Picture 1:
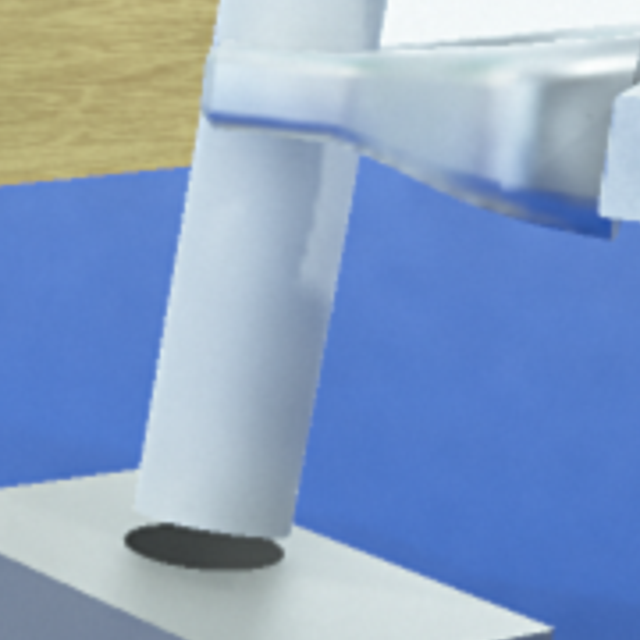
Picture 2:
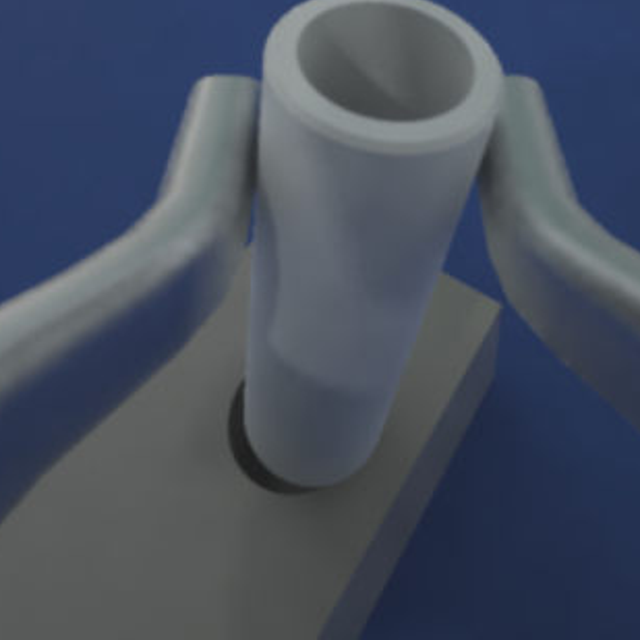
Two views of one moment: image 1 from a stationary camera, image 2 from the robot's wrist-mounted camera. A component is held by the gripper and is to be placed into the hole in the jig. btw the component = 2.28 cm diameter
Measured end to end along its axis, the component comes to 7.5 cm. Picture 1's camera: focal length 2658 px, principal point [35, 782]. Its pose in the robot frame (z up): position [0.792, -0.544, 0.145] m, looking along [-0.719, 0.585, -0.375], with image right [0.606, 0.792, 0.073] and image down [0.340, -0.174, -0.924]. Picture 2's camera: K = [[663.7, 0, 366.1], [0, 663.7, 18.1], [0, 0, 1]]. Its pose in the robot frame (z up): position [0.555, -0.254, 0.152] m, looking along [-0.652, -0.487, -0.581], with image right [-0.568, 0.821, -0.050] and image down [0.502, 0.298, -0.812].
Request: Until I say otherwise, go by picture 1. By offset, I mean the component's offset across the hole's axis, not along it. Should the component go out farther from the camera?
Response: No
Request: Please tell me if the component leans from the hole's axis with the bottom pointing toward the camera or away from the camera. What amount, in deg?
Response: 10° toward
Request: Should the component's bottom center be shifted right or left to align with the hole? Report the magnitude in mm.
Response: 1 mm left
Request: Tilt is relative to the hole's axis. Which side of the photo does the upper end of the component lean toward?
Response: The right.
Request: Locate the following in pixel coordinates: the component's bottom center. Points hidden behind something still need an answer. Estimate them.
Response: [211, 522]
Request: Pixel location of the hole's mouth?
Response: [204, 546]
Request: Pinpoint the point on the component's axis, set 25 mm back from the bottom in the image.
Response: [242, 348]
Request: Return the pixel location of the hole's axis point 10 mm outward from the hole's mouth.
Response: [211, 478]
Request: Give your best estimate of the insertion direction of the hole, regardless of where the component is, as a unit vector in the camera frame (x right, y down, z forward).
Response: [-0.07, 0.92, 0.37]
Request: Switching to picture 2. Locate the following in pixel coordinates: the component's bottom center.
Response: [314, 405]
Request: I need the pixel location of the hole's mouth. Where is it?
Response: [298, 413]
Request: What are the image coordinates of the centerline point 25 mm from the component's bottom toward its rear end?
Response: [330, 327]
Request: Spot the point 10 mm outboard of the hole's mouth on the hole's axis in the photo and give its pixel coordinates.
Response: [291, 383]
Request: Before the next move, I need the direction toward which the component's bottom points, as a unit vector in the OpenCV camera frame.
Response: [-0.14, 0.79, 0.60]
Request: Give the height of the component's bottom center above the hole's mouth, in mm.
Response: 3
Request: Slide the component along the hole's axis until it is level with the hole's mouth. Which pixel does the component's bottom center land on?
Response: [316, 413]
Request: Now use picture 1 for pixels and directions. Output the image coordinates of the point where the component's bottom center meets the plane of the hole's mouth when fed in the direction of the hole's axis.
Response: [209, 540]
